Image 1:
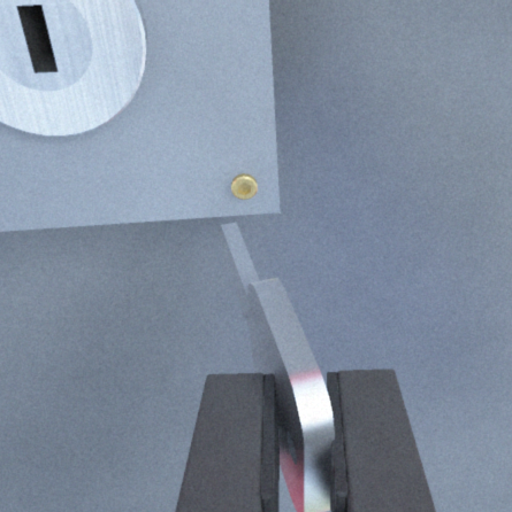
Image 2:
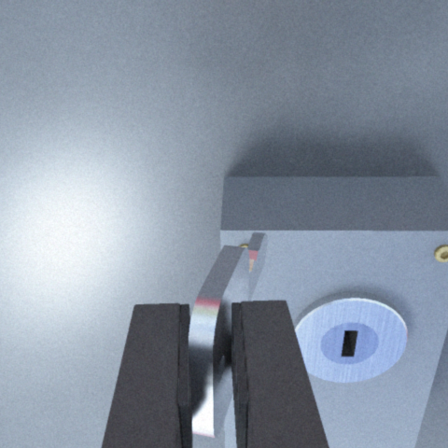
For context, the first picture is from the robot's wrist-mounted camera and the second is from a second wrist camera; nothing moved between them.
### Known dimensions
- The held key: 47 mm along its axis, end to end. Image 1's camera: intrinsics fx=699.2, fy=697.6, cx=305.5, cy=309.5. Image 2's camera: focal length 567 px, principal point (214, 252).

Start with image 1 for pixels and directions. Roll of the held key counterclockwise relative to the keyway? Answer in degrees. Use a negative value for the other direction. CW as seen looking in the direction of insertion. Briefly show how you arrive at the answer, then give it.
Across its tip, its midline runs from (218, 233) to (233, 230)
Matched to the keyway, that would run from (218, 233) to (233, 230)
So it's rolled about 0°
Answer: 0

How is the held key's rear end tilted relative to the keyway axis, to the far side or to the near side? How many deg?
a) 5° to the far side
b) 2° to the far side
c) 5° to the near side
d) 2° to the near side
b

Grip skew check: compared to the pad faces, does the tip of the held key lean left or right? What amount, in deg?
16° left

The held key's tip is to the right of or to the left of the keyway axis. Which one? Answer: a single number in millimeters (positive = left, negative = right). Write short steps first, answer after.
Tip at (226, 232), keyway at (38, 39)
Gap along the axis ≈ 1.4 mm
Pushed straight in, it lands at (226, 227)
Its miss has a component of 219.9 px right
Scale that way ≈ 7.08 px/mm
Offset = 219.9 / 7.08 = 31.1 mm
Answer: -31.1

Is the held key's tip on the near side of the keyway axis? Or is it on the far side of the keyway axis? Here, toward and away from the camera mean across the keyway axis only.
far side

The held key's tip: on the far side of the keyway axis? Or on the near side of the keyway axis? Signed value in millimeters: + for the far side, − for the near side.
+21.6

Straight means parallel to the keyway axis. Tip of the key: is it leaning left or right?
Left.

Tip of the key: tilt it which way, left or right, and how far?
13° to the right
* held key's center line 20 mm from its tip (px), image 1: (257, 317)
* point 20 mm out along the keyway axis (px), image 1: (0, 97)
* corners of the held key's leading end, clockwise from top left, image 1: (218, 227), (233, 225), (234, 236), (219, 239)
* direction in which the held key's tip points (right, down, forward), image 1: [-0.30, -0.67, 0.68]
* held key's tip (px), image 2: (261, 240)
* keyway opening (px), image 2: (349, 343)
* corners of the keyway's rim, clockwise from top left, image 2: (344, 330), (358, 330), (354, 356), (340, 356)
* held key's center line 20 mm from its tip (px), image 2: (241, 289)
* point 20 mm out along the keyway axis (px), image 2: (363, 409)
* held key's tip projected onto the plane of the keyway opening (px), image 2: (261, 236)
